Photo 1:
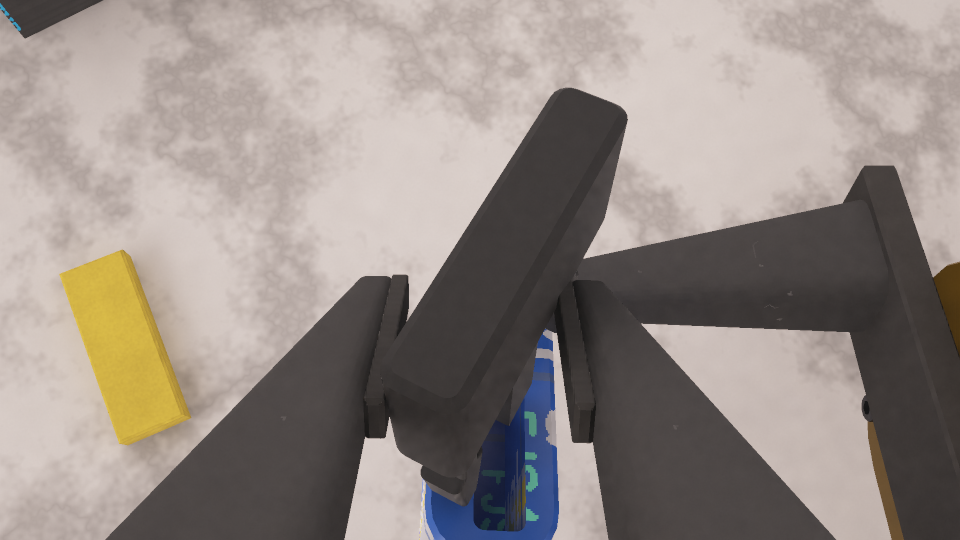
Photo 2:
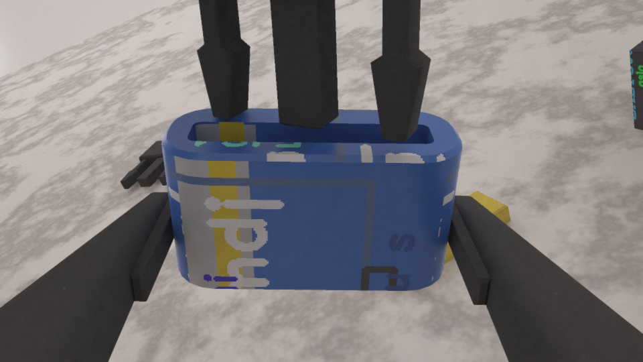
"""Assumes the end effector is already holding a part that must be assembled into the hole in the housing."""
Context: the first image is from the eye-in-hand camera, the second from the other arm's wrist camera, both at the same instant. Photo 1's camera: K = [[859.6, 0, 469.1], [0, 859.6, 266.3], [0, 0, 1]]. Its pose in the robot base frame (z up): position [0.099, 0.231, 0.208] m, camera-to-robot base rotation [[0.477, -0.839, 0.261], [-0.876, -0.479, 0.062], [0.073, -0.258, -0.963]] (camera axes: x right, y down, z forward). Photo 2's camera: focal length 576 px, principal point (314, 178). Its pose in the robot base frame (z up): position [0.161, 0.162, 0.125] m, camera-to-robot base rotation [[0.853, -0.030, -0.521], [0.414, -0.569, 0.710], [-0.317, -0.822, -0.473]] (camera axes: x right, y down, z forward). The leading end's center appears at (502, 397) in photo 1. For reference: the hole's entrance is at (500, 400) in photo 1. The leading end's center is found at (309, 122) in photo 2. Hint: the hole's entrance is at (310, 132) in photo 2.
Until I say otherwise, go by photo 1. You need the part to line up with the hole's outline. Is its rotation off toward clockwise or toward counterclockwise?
It's off toward clockwise.
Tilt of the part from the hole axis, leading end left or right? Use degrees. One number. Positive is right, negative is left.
4.0
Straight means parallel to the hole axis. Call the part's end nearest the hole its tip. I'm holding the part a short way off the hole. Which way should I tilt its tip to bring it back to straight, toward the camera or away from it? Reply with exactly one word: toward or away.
toward
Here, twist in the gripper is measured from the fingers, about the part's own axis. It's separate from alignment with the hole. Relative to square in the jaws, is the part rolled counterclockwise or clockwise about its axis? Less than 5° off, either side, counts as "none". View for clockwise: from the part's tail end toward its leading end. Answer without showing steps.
clockwise
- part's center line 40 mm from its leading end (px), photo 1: (514, 234)
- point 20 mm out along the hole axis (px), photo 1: (519, 326)
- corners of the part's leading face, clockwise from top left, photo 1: (533, 299), (568, 315), (465, 508), (427, 488)
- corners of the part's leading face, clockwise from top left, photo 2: (211, 116), (231, 106), (417, 128), (405, 142)
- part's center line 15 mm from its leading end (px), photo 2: (303, 17)
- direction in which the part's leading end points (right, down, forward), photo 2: [0.05, 0.91, 0.42]
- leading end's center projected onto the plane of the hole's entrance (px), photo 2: (309, 132)
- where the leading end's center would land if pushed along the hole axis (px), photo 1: (500, 402)
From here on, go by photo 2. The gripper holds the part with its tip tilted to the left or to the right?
The tip is tilted to the right.
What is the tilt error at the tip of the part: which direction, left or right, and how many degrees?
Right, 3.3°
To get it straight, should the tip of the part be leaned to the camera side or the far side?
Lean it 5.0° to the far side.
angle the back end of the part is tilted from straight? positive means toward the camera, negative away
-5.0°
